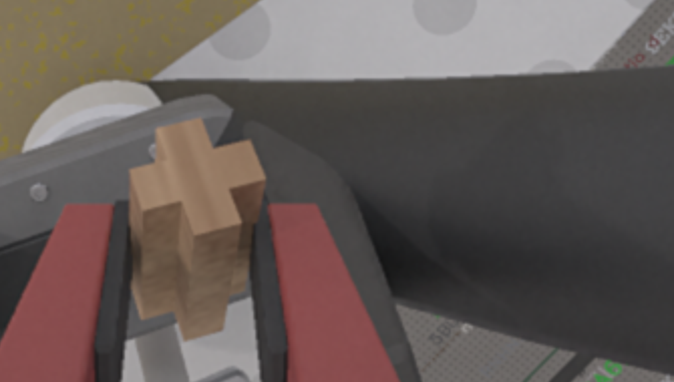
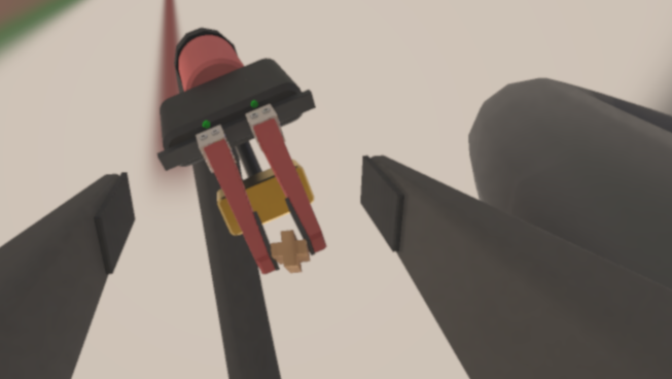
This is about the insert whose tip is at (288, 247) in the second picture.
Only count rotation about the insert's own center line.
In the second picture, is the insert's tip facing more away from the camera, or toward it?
toward

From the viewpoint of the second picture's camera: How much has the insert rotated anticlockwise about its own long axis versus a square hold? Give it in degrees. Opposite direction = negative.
-18

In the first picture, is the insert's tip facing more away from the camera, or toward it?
away

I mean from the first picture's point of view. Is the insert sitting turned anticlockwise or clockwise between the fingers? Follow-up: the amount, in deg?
18 degrees anticlockwise
